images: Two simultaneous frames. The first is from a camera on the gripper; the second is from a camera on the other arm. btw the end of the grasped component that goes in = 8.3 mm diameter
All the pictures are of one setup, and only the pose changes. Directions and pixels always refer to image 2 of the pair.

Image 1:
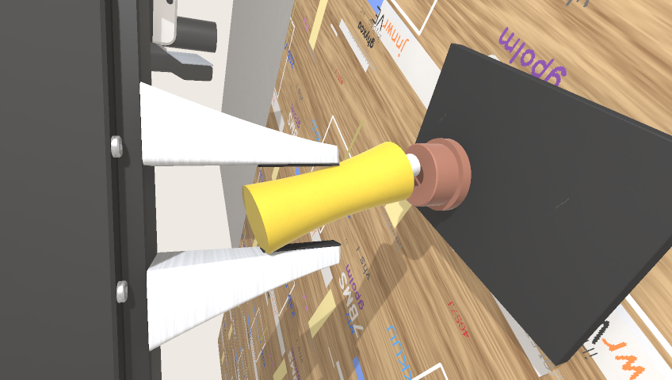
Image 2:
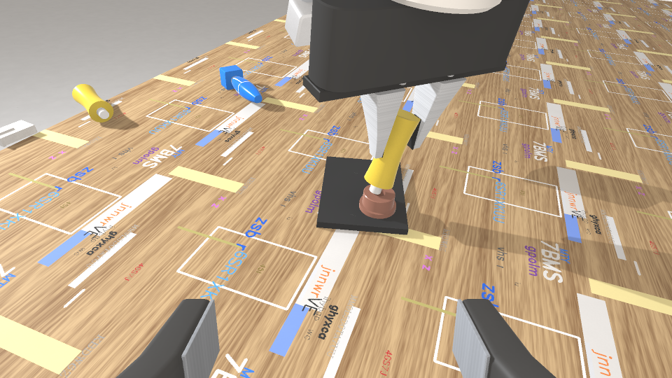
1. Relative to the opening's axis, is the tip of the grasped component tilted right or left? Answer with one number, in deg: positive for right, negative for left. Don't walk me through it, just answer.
-12
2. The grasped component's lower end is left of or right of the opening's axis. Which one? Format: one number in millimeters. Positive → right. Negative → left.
-3.3
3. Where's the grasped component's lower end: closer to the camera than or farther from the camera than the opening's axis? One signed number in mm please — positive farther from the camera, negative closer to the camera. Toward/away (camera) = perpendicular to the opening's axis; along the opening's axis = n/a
-1.8
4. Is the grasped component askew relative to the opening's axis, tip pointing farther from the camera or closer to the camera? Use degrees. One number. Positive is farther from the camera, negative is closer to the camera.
-10
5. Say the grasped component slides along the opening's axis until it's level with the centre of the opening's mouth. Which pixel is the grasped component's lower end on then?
[374, 193]

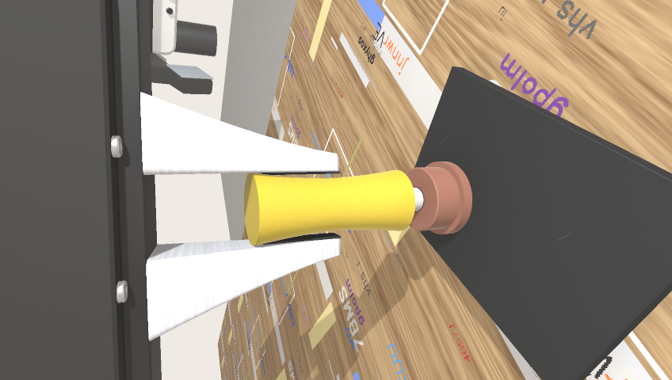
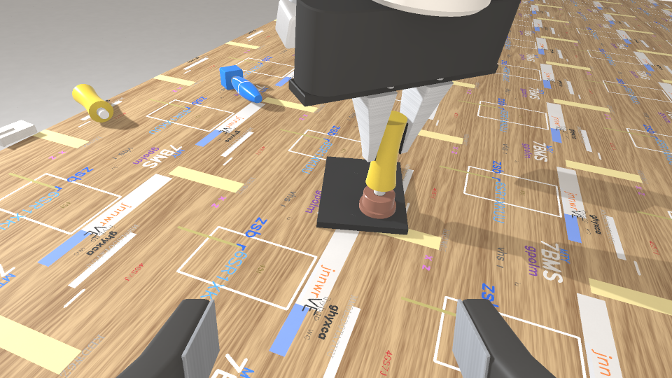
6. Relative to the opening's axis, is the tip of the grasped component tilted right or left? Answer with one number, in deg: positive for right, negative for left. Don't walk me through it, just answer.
0
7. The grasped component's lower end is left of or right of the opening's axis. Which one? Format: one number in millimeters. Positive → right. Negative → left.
0.0
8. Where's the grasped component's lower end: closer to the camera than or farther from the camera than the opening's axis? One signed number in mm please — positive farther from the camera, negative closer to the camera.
0.0
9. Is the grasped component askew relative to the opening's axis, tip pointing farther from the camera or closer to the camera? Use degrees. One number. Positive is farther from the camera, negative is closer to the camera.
0
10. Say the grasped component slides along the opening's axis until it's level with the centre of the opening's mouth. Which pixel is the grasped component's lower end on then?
[379, 192]

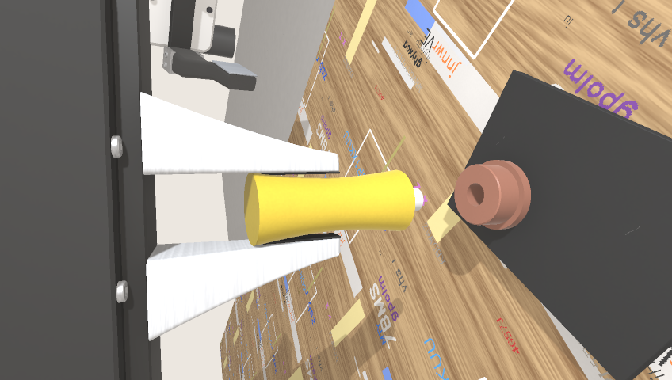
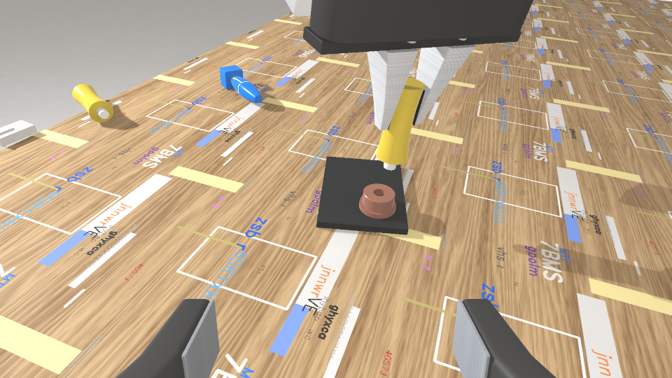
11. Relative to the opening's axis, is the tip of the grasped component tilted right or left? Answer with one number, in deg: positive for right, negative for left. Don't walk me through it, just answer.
-2
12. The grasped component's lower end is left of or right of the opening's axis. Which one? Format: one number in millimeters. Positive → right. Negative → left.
4.2
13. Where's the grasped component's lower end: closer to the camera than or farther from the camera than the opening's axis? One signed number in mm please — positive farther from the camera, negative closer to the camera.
-2.1
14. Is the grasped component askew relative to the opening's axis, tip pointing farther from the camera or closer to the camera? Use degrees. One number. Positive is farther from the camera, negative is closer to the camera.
-2
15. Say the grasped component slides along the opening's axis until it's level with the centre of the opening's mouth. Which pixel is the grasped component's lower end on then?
[385, 195]
